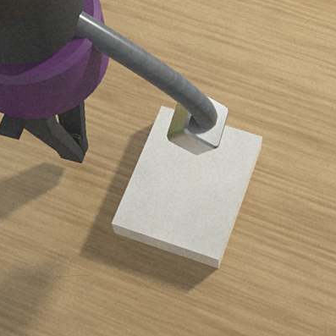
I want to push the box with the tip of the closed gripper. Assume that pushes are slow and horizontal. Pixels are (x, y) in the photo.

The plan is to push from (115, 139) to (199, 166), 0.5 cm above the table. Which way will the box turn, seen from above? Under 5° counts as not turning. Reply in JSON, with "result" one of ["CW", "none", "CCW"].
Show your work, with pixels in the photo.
In the photo, it goes mostly right.
The center of mass is at (189, 184).
The push's line passes above the center of mass.
Pushing right, above the center of mass, turns it clockwise.
Answer: {"result": "CW"}
